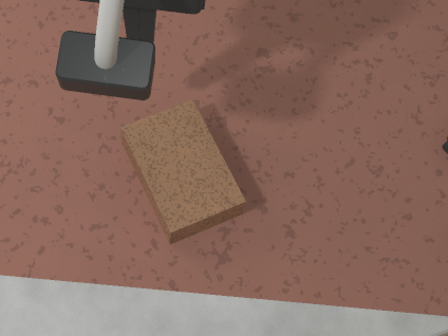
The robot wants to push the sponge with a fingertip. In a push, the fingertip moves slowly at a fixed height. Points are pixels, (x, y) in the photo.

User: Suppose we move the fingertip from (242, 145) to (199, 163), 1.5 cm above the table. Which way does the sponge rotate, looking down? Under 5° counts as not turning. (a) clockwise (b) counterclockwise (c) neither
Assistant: c
